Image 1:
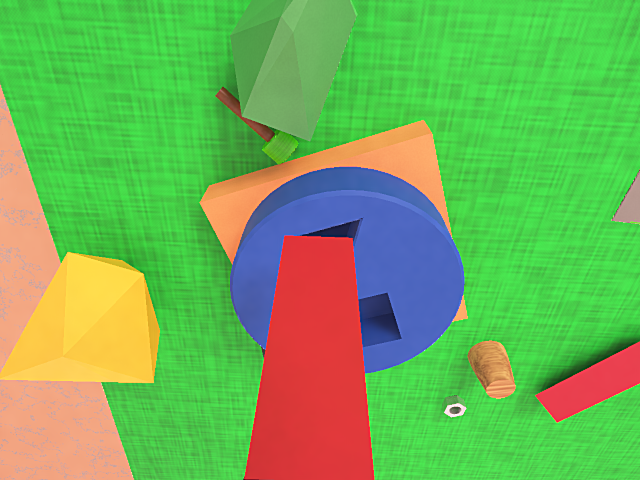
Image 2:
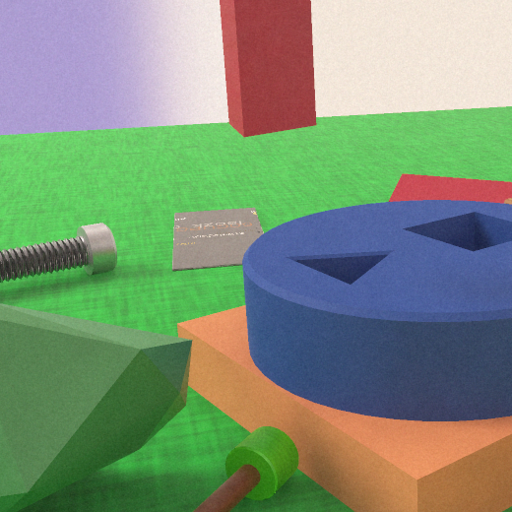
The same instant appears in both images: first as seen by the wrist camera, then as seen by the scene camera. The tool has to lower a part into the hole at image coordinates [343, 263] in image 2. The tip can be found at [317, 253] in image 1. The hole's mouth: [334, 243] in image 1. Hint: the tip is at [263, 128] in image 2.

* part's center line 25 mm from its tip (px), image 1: [316, 293]
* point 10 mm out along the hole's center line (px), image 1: [335, 254]
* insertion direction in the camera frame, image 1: [0.02, -0.53, 0.85]
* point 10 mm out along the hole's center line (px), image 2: [342, 232]
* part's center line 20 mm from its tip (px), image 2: [258, 53]
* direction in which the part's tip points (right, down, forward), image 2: [0.01, 0.95, 0.31]
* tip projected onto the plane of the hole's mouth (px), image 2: [273, 280]
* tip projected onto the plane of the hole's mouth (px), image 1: [319, 201]

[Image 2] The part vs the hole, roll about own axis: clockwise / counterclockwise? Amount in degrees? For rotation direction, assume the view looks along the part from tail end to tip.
20 deg clockwise

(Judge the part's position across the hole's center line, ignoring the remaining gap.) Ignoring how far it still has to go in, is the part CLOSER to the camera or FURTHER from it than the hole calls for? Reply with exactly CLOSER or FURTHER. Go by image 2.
CLOSER

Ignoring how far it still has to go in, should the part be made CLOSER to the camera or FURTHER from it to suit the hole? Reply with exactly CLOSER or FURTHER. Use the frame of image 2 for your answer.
FURTHER

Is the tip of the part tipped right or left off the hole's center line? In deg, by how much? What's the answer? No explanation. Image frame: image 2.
0 deg

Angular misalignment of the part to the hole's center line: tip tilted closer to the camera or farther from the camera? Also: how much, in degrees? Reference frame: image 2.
0 deg

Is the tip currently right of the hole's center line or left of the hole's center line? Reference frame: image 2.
left

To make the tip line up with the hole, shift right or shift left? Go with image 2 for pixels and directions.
right
